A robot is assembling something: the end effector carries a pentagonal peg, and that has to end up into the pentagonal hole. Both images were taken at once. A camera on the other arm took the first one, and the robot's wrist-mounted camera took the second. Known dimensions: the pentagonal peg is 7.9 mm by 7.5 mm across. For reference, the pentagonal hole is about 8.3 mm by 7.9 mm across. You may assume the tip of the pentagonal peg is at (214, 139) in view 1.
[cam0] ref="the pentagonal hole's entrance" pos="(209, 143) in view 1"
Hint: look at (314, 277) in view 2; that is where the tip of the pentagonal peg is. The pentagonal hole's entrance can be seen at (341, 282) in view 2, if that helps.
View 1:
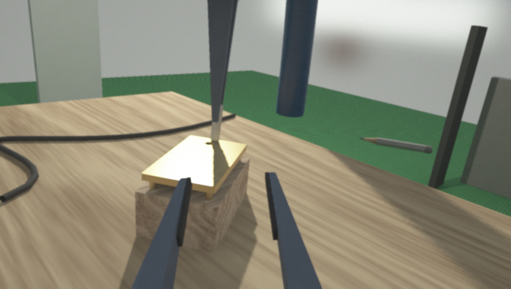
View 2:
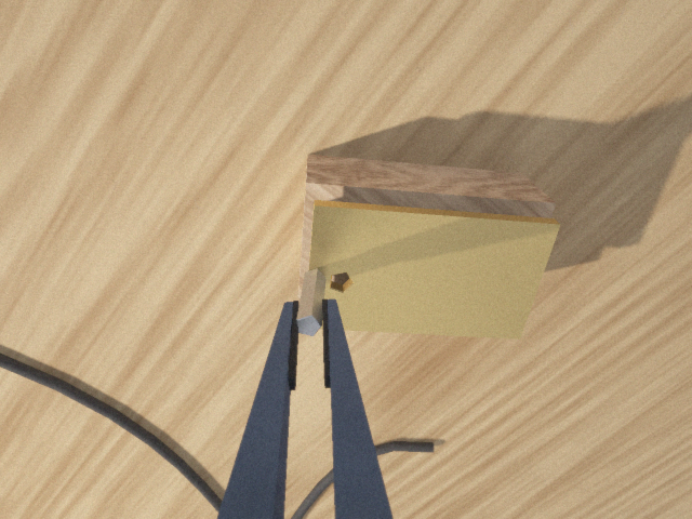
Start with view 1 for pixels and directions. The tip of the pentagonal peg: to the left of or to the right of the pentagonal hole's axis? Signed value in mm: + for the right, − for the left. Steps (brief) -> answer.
Tip at (214, 139), pentagonal hole at (209, 143)
Gap along the axis ≈ 0.4 mm
Pushed straight in, it lands at (214, 140)
Its miss has a component of 5.3 px to the right
Scale that way ≈ 1.19 px/mm
Offset = 5.3 / 1.19 = 4.5 mm
=> 4.5
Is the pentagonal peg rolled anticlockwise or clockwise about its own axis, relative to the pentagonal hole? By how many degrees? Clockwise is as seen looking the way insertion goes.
anticlockwise, 8 deg
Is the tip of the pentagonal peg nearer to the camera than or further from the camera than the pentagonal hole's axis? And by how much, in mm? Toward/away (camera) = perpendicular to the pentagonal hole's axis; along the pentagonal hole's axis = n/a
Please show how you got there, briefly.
View 1: tip at (214, 139), pentagonal hole at (209, 143)
View 2: tip at (314, 277), pentagonal hole at (341, 282)
Let g be the gap along the axis, d the offset away from view 1's camera, and s the offset to the right in view 1
s ≈ 4.5 mm
In view 1 it looks 3.4 mm out along the axis: 0.94 g + 0.34 d = 3.4
In view 2 it looks -9.3 mm across the axis (right is positive): -0.99 d - 0.13 s = -9.3
Solving: g = 0.4 mm, d = 8.8 mm
=> further, 8.8 mm
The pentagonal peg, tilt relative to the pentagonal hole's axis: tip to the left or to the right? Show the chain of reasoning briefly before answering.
Tip at (214, 139)
10 mm back along its center line: (216, 128)
If it were straight, that would be at (215, 128)
The difference has a component of 0.7 px to the right
At about 1.18 px/mm, that's 0.7 / 1.18 = 0.6 mm
Its back end leans asin(0.6 / 10) = 3° that way, so its tip points to the left
=> left
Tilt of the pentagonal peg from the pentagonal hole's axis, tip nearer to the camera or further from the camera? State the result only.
nearer
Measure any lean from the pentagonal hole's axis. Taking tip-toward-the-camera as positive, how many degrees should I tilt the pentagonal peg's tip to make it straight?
-3 degrees
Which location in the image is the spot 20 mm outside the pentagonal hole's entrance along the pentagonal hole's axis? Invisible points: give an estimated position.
(210, 120)
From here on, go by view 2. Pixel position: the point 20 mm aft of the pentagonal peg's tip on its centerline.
(310, 307)
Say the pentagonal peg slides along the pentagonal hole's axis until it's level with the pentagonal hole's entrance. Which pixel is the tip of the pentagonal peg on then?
(314, 277)
